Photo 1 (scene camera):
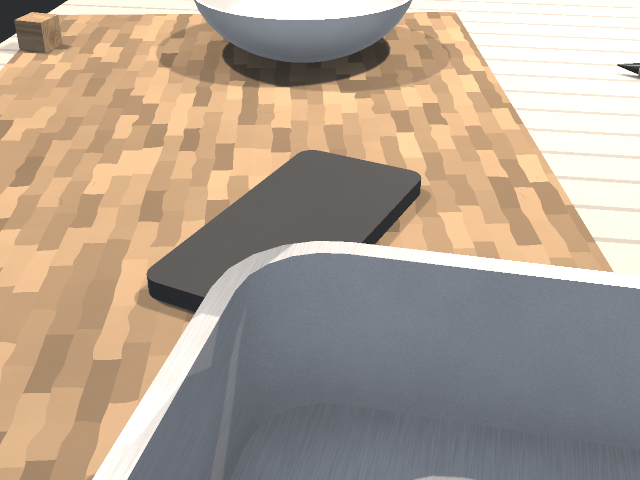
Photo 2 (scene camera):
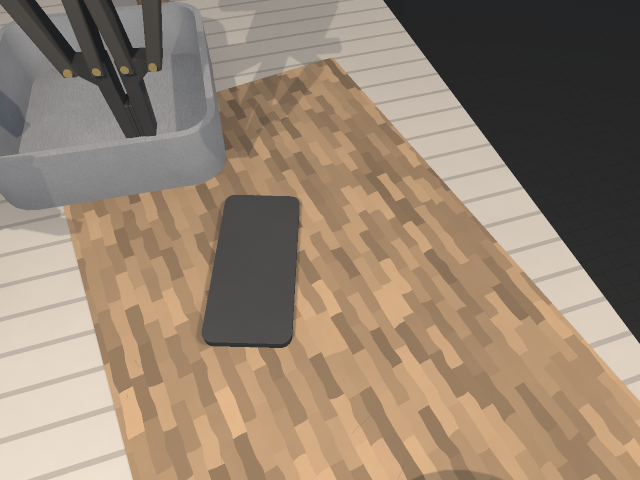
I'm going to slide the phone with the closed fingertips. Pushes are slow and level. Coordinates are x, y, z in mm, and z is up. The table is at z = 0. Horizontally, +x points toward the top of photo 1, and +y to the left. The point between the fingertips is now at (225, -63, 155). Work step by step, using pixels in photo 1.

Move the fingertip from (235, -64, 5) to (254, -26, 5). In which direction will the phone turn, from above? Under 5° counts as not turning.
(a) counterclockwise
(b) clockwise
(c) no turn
Center of mass: (297, 227)
Path: (401, 256) to (320, 235)
Looking along the push, its line passes 2 mm left of the center of mass.
That leaves almost no lever to turn it.
Answer: c
